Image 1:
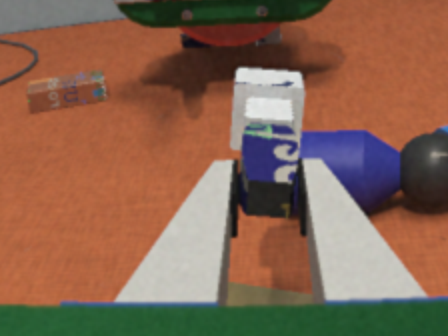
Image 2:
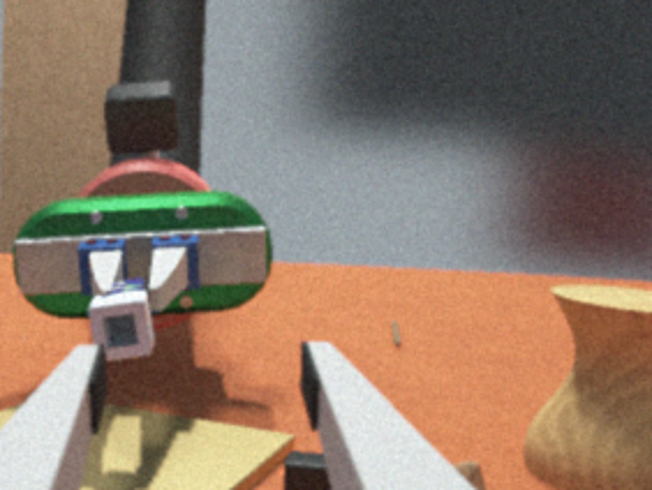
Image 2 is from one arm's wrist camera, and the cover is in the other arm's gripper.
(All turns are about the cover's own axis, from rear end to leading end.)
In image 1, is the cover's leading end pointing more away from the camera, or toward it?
away

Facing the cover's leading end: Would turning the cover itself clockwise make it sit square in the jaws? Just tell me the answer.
yes

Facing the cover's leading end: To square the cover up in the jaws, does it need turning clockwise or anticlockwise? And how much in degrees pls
5.3° clockwise
